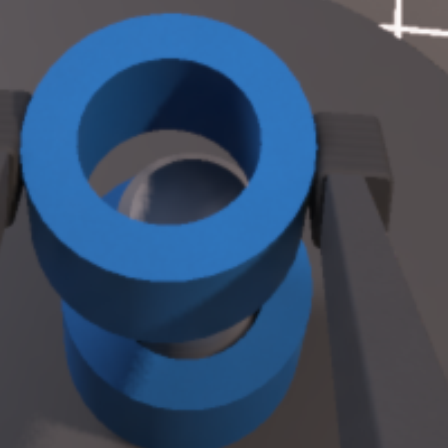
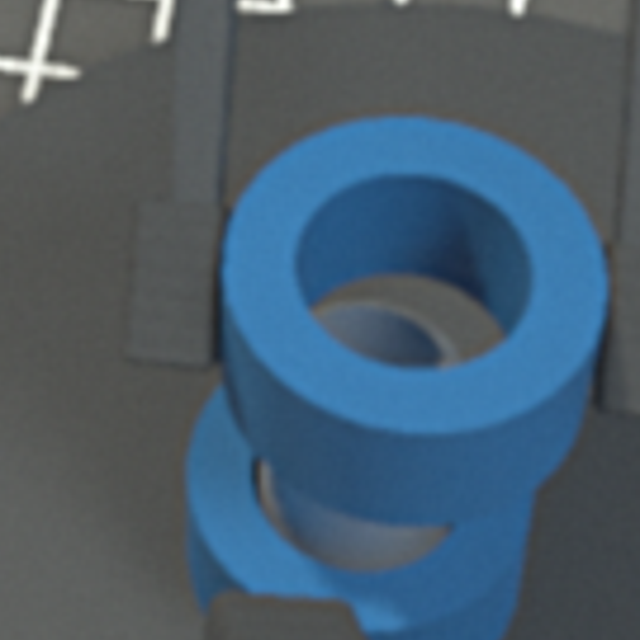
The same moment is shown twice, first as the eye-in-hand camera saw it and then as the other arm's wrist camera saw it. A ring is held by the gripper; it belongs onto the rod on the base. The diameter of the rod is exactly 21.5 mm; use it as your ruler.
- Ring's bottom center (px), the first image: (167, 207)
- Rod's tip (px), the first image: (193, 216)
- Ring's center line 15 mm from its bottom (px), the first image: (169, 154)
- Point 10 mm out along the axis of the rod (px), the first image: (195, 182)
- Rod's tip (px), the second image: (366, 375)
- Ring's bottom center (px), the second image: (401, 369)
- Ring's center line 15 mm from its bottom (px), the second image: (410, 292)
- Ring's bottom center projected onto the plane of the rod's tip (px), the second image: (400, 379)
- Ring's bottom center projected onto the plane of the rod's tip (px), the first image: (167, 214)
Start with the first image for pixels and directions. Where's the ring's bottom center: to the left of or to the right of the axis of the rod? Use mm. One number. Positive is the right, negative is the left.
-3.6
